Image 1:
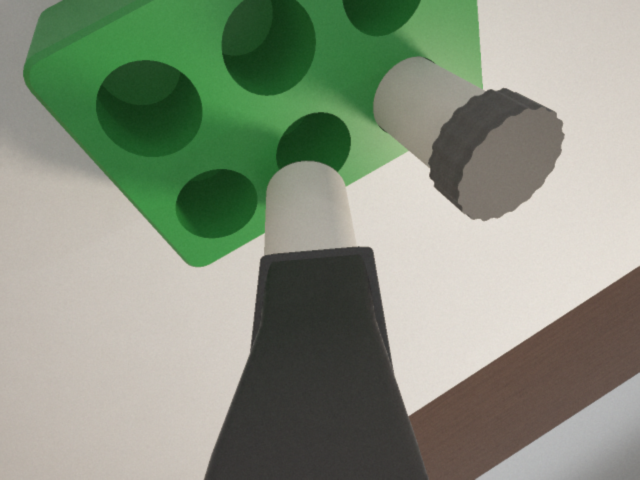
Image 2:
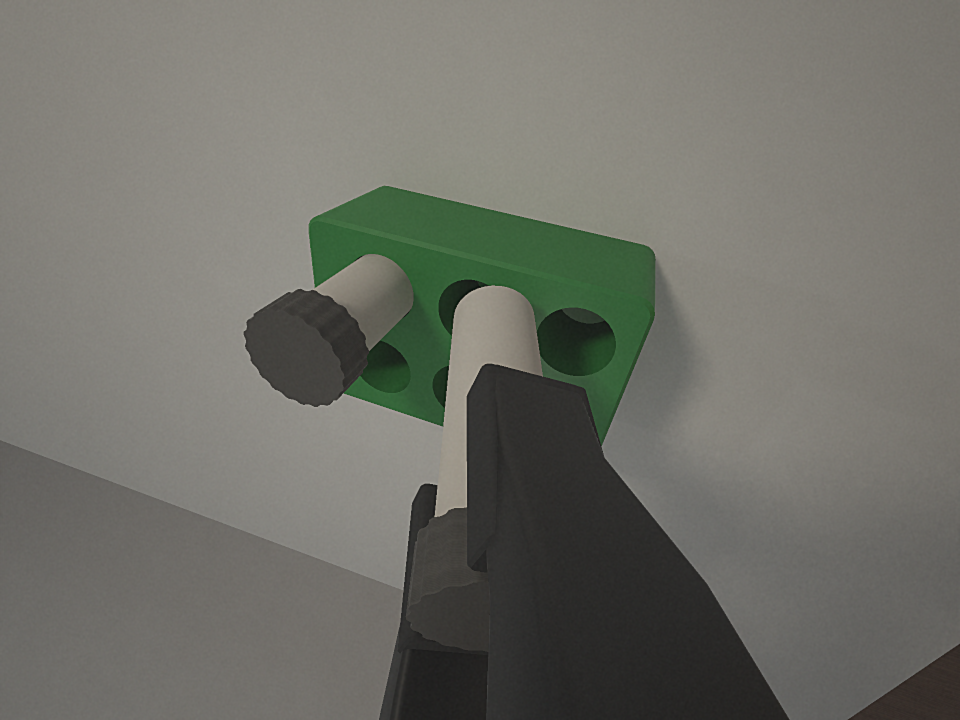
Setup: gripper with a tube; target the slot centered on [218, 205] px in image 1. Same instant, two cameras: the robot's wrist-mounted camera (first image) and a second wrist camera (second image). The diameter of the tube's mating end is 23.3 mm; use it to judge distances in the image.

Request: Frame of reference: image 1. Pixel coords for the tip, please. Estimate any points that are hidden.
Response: [306, 193]

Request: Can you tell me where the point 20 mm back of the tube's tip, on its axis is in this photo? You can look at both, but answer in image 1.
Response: [309, 239]

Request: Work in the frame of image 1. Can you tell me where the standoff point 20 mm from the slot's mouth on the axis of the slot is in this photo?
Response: [234, 246]

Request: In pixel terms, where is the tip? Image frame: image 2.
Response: [494, 318]

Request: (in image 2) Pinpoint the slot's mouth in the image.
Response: [574, 343]

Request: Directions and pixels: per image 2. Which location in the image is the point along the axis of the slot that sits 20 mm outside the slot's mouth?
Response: [563, 380]

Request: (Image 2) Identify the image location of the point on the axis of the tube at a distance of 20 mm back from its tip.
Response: [494, 363]

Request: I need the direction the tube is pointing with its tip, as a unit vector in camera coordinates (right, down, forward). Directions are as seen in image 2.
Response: [0.01, -0.65, 0.76]

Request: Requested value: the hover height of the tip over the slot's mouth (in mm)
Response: 8.3 mm

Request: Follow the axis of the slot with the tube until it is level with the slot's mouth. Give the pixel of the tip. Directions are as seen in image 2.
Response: [501, 305]

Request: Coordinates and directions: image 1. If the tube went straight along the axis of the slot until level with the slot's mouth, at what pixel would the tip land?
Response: [296, 179]

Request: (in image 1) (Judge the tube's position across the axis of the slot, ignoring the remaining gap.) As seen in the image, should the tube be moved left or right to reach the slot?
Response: Left

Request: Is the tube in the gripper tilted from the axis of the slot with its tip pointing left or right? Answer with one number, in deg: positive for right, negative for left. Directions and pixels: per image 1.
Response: 18
